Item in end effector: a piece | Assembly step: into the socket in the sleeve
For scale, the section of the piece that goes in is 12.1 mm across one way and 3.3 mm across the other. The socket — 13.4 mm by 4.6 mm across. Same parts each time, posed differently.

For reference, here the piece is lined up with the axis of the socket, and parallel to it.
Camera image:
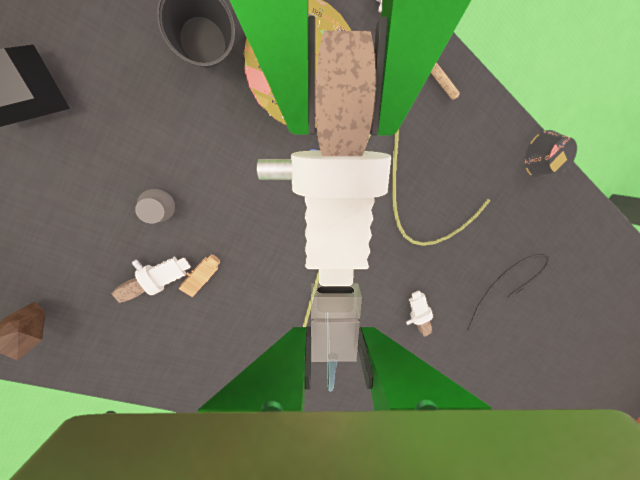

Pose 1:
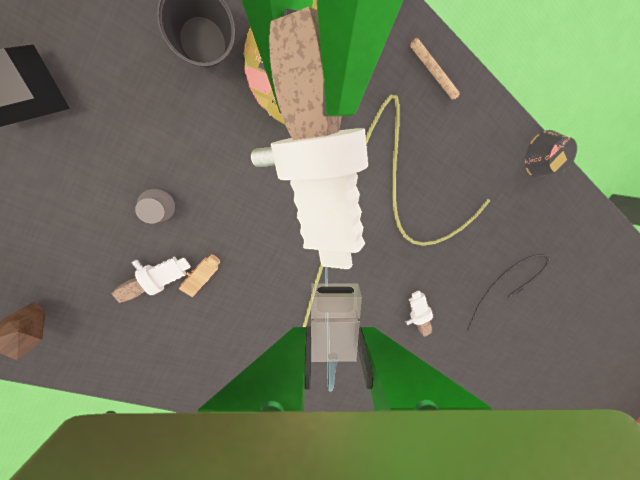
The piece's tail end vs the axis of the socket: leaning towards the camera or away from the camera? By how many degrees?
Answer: towards, 1°

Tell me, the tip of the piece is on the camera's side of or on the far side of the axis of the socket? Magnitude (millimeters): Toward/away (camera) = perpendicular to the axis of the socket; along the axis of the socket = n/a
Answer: far side, 3 mm

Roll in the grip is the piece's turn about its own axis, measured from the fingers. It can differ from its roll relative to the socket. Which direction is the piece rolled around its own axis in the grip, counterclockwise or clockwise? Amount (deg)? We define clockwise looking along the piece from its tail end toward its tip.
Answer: counterclockwise, 29°

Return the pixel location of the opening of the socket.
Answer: [335, 289]

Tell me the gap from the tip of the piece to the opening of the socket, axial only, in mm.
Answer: 8 mm

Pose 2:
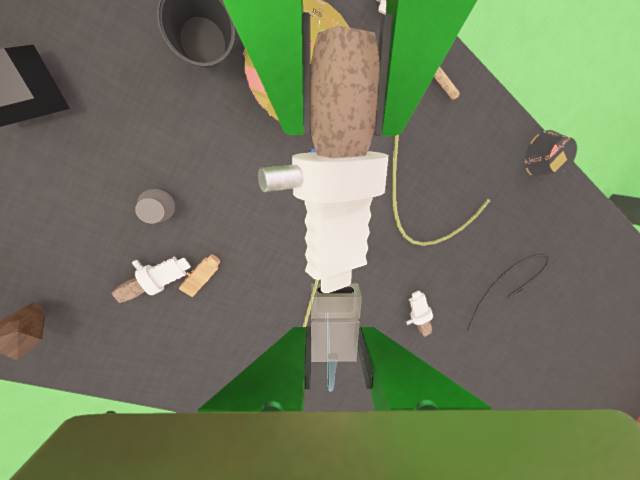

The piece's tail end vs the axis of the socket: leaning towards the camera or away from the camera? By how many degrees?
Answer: 0°

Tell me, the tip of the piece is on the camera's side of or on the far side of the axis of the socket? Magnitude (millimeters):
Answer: camera's side, 2 mm

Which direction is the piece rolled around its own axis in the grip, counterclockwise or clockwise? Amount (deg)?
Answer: counterclockwise, 31°

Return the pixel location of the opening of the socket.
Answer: [335, 289]

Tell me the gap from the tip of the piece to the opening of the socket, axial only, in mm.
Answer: 3 mm

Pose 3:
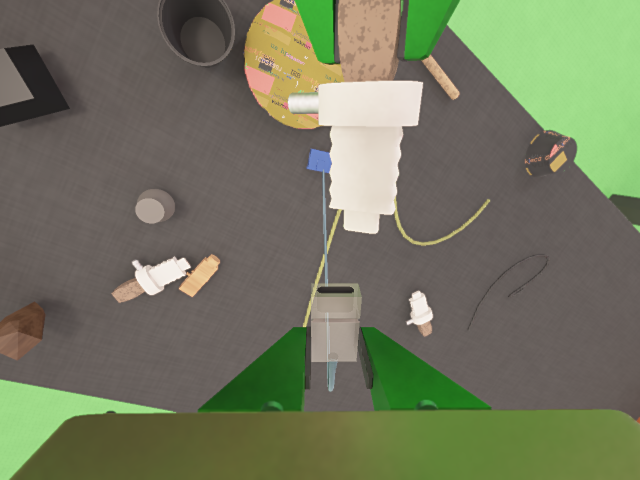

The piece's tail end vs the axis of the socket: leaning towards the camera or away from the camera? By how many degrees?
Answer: towards, 1°

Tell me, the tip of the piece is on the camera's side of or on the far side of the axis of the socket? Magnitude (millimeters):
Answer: far side, 6 mm

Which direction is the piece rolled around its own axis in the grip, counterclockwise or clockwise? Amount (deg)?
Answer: counterclockwise, 5°

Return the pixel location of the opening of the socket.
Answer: [335, 289]

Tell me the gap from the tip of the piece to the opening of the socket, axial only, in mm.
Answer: 21 mm

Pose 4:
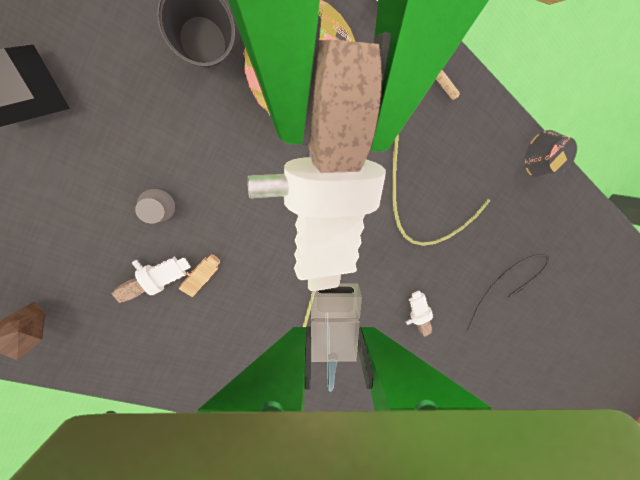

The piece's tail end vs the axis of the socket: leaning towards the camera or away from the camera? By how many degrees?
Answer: towards, 9°

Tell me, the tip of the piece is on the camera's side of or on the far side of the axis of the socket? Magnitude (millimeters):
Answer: far side, 1 mm

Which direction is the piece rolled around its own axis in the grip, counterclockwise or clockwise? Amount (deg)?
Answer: counterclockwise, 1°

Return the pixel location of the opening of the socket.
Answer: [335, 289]

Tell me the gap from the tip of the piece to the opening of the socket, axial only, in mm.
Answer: 0 mm

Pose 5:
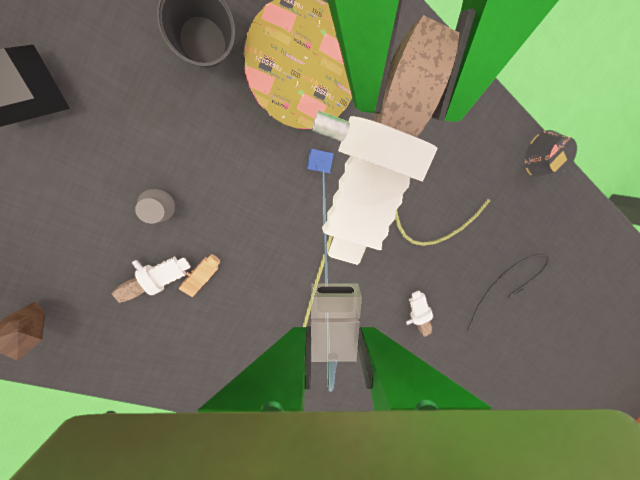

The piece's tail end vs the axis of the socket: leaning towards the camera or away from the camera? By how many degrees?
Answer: away, 8°

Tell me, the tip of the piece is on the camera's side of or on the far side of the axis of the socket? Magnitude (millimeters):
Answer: far side, 4 mm

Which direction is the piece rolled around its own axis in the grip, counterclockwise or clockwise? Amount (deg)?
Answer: 0°

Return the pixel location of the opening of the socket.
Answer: [335, 289]

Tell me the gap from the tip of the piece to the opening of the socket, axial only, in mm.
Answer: 11 mm
